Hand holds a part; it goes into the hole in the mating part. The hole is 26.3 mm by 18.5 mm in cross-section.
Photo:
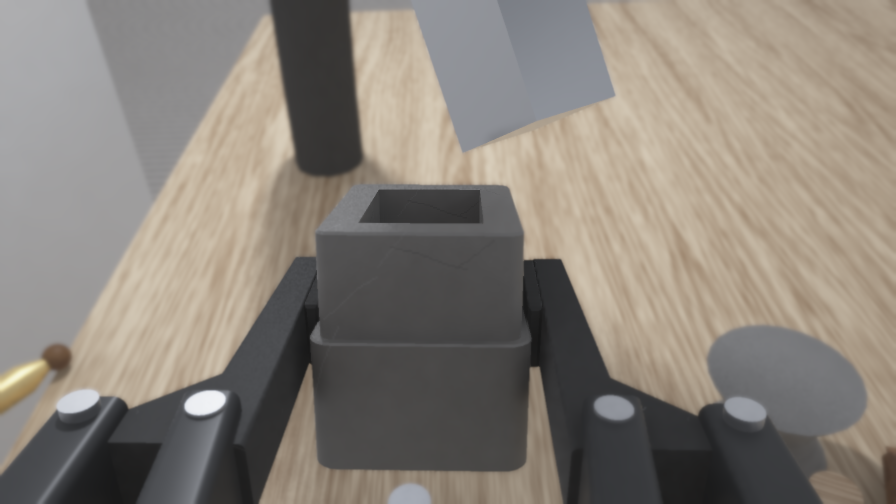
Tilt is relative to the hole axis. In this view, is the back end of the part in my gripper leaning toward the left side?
Yes
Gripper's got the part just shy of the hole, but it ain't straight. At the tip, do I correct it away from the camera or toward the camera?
Away
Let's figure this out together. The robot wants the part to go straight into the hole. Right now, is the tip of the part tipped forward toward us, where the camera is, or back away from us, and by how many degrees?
Forward toward us, 10 degrees.
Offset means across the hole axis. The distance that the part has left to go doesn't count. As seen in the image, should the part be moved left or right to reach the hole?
Left
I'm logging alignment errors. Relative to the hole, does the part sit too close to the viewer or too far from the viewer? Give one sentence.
It sits too far from the viewer.
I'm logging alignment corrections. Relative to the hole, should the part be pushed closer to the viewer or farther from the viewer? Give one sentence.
It should be pushed closer to the viewer.
